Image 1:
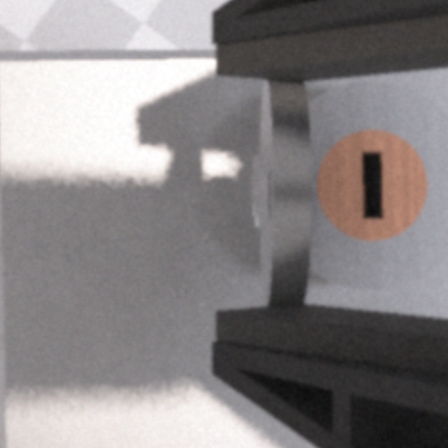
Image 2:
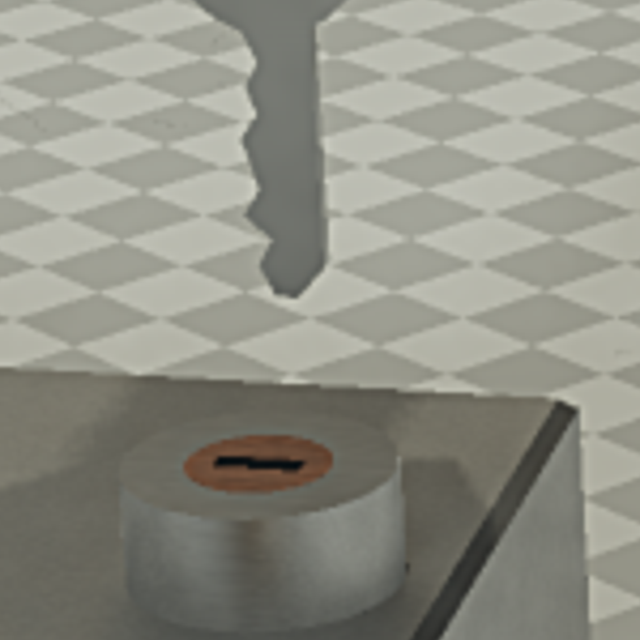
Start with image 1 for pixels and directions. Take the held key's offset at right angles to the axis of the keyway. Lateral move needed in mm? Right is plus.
14.1 mm
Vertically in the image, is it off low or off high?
Low
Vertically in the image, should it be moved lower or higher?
Higher
